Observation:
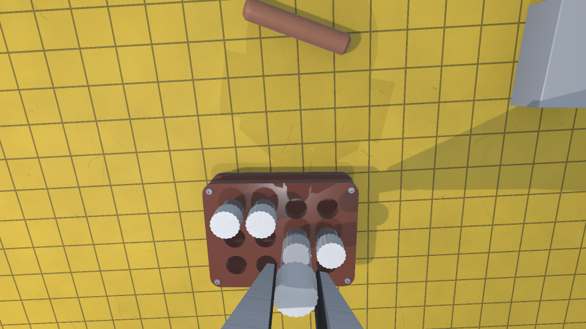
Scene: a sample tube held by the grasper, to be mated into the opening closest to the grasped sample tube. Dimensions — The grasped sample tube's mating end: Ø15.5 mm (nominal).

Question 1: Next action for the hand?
Shift the sample tube 1 mm toward the camera. Then slide it straight in.
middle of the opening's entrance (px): [296, 208]
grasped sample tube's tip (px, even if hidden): [296, 244]
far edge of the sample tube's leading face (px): [296, 255]
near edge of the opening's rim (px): [295, 198]
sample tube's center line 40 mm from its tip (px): [295, 292]
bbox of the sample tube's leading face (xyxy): [284, 233, 308, 255]
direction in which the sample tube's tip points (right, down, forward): [0.02, -0.25, 0.97]
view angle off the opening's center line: 23.8 deg
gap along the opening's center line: 46 mm
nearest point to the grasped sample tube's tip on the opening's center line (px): [296, 241]
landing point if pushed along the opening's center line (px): [295, 210]
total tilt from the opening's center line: 1.0 deg
